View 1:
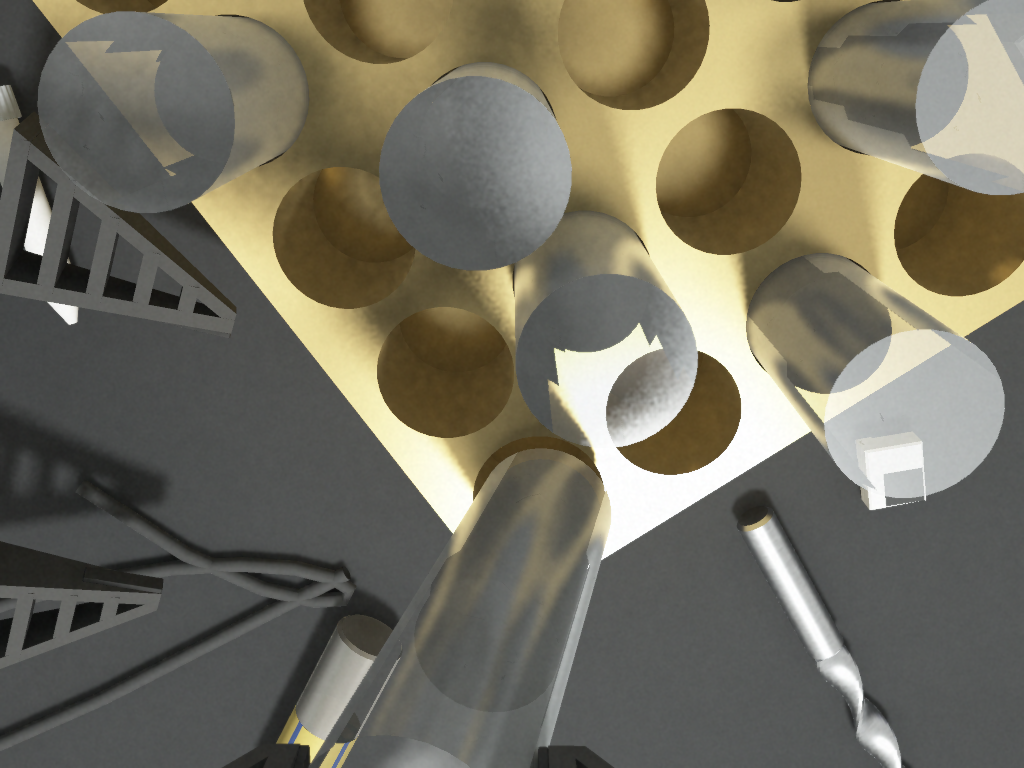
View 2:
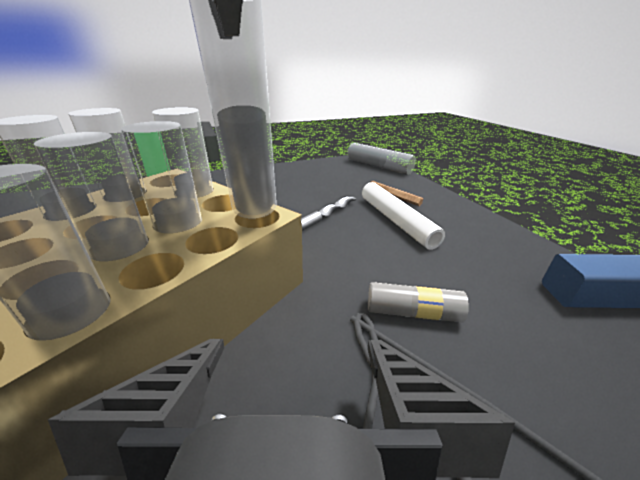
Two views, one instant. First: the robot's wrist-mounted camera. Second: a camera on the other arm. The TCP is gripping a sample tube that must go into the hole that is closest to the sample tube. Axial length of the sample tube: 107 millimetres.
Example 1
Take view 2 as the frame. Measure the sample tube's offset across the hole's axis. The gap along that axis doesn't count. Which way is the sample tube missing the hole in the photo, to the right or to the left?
It's missing it to the left.
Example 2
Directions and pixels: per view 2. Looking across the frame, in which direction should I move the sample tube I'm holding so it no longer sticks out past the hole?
To the right.
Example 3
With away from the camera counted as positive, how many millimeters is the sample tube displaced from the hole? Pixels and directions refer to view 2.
1.2 mm
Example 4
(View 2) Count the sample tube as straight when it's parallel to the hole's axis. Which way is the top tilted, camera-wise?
Toward the camera.
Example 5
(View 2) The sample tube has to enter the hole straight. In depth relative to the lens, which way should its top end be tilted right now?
Away from the lens
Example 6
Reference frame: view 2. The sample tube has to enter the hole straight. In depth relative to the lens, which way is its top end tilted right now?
Toward the lens
